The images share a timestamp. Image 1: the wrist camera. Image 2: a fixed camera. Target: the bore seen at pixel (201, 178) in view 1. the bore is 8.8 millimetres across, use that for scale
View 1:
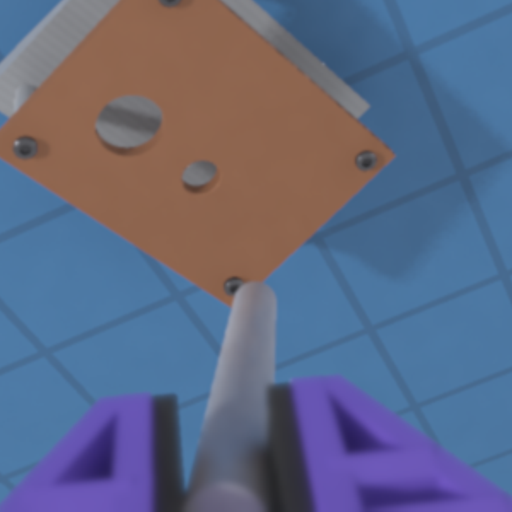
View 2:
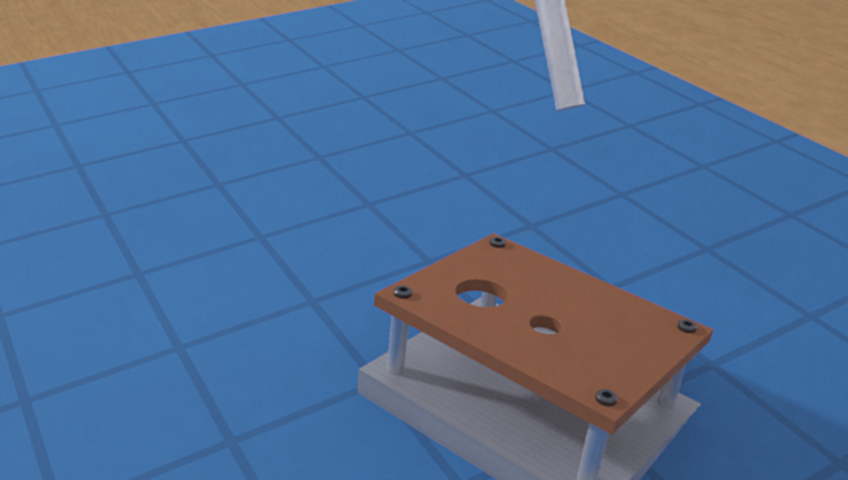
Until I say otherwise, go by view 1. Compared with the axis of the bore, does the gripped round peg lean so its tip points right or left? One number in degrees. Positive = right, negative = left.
6

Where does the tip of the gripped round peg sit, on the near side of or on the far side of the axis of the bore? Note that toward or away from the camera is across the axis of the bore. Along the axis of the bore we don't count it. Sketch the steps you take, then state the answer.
View 1: tip at (255, 302), bore at (201, 178)
View 2: tip at (570, 107), bore at (546, 324)
Let g be the gap along the axis, d the offset away from view 1's camera, and s the offset to the right in view 1
s ≈ 2.2 mm
In view 1 it looks 22.3 mm out along the axis: 0.55 g + 0.83 d - 0.01 s = 22.3
In view 2 it looks 53.9 mm out along the axis: 0.85 g - 0.44 d + 0.28 s = 53.9
Solving: g = 57.0 mm, d = -10.9 mm
Answer: Near side

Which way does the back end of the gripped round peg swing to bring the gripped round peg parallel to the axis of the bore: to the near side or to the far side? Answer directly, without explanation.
Far side
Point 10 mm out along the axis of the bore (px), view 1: (209, 202)
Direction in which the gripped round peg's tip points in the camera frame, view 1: [0.04, 0.01, 1.00]
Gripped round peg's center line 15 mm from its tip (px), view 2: (559, 48)
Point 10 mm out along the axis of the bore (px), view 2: (552, 292)
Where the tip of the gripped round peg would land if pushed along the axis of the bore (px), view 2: (535, 302)
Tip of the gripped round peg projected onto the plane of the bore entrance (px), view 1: (197, 136)
